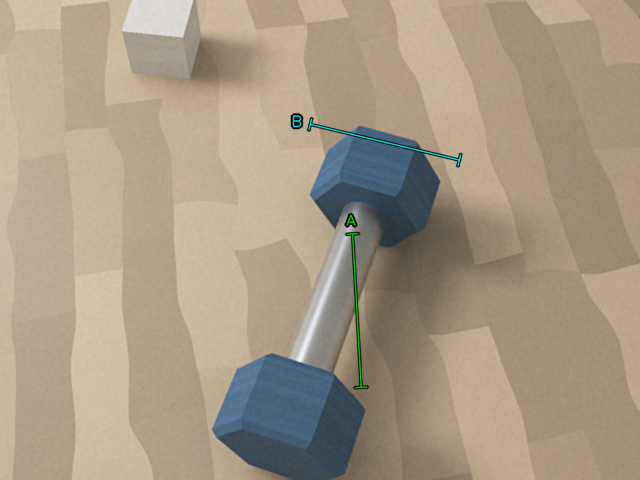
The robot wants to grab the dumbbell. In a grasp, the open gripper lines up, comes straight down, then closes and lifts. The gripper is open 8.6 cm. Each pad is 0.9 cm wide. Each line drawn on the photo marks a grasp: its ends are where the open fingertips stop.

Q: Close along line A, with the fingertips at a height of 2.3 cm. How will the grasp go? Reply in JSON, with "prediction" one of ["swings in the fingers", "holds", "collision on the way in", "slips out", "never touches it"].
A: {"prediction": "collision on the way in"}
